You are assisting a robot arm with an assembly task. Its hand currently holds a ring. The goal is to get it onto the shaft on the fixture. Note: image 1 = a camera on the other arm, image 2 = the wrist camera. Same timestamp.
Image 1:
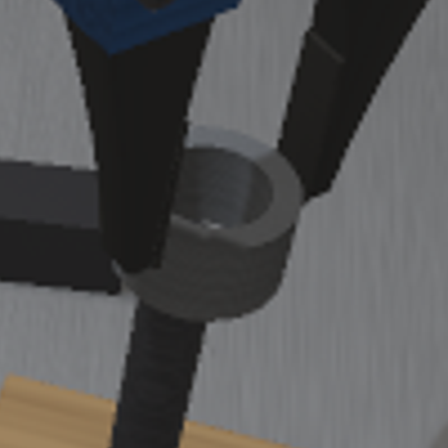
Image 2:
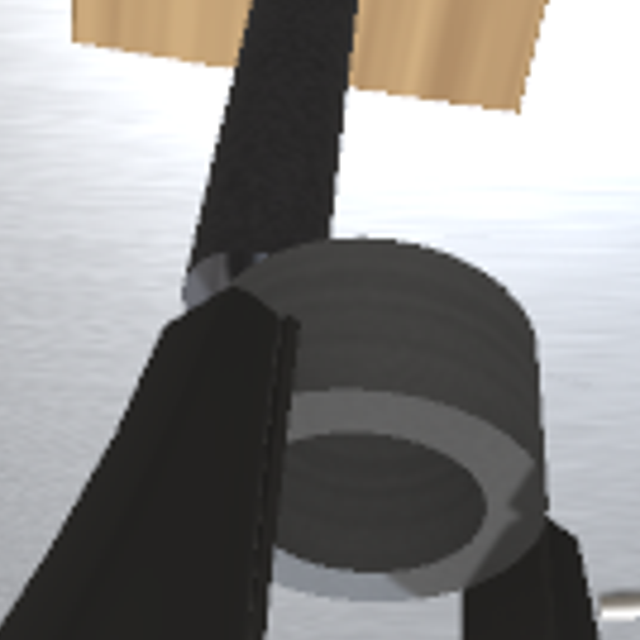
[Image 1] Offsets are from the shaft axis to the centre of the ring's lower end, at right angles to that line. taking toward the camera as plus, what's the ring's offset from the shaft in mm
+9 mm

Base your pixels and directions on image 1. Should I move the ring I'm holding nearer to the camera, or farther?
I should move it farther.

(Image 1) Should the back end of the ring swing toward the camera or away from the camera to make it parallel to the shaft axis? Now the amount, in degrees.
0°

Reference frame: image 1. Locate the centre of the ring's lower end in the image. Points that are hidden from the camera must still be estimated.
(197, 260)

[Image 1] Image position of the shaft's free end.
(186, 244)

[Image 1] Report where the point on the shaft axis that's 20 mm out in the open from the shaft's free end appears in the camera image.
(210, 131)

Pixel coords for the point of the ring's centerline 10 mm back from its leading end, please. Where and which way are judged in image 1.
(209, 203)

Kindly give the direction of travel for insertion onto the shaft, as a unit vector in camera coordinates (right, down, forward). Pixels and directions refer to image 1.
[-0.09, 0.62, 0.78]

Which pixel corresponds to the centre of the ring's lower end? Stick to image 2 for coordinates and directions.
(371, 355)

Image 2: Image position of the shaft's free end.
(252, 302)

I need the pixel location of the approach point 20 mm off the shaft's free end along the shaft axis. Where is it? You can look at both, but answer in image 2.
(217, 526)

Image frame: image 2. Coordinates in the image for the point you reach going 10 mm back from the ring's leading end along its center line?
(364, 470)

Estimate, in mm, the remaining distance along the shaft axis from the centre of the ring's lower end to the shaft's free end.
6 mm

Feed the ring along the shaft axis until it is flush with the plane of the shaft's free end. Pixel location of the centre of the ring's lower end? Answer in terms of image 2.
(375, 296)

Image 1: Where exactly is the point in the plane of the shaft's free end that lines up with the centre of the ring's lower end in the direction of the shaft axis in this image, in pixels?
(190, 291)

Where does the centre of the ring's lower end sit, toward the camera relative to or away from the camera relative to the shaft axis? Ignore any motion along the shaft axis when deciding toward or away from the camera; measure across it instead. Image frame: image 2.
toward

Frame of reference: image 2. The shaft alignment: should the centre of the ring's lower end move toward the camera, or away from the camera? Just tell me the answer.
away
